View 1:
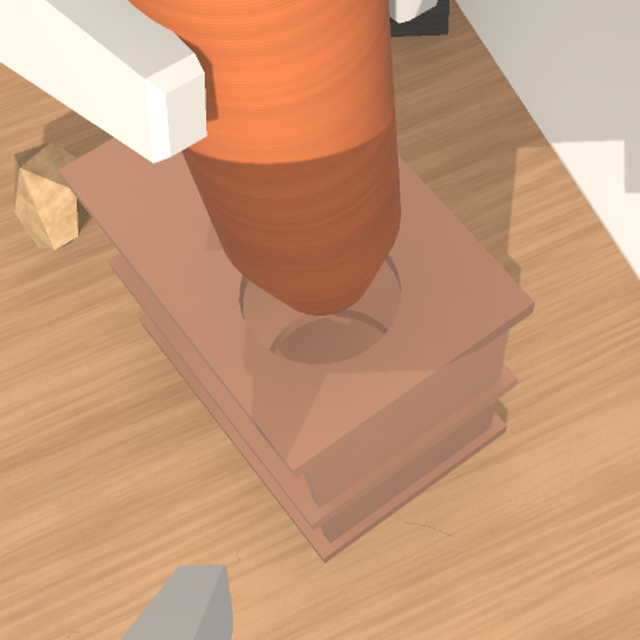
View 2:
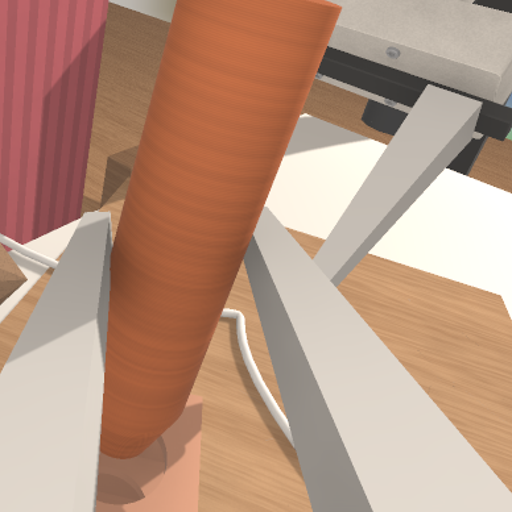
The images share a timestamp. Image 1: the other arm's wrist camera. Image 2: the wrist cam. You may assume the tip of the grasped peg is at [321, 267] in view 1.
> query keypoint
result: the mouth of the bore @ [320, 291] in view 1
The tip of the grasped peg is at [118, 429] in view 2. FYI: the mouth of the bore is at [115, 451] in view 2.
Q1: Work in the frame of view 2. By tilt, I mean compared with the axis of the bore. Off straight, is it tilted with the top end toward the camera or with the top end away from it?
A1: Top away
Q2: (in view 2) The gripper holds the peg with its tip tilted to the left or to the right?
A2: The tip is tilted to the left.
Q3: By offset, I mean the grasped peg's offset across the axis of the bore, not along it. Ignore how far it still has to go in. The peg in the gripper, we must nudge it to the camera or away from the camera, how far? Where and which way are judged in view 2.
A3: To the camera, 1.0 mm.
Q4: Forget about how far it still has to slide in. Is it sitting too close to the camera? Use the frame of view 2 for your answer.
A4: No
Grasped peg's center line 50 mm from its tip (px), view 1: [276, 75]
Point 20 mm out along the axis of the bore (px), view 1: [308, 227]
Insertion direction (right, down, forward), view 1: [0.00, 0.32, 0.95]
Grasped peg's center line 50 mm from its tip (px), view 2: [163, 292]
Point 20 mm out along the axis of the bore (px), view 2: [126, 406]
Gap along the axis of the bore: 8.7 mm
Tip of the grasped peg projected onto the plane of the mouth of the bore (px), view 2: [114, 447]
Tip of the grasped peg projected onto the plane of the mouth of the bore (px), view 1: [325, 293]
